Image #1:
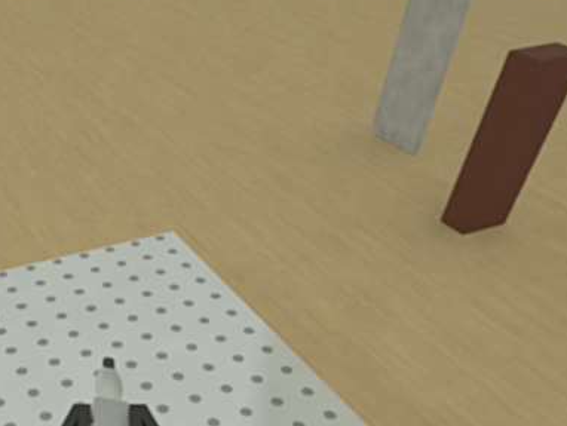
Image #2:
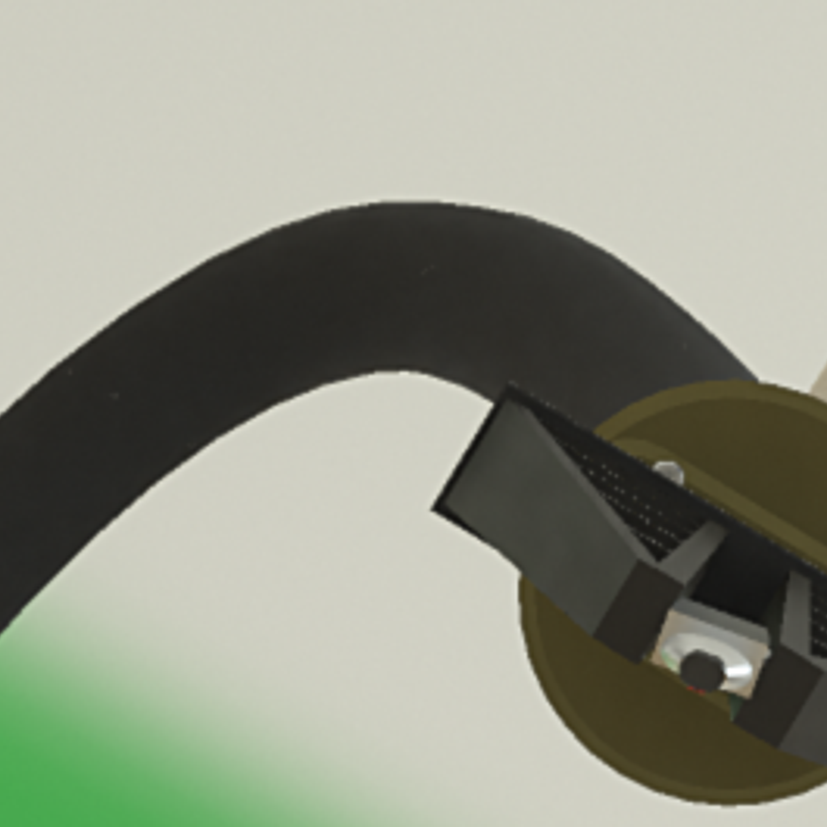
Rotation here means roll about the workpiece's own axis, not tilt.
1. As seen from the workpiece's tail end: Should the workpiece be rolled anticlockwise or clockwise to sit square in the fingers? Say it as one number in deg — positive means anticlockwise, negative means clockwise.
11
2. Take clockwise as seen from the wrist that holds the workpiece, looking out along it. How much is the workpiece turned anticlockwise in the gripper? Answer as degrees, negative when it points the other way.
-11
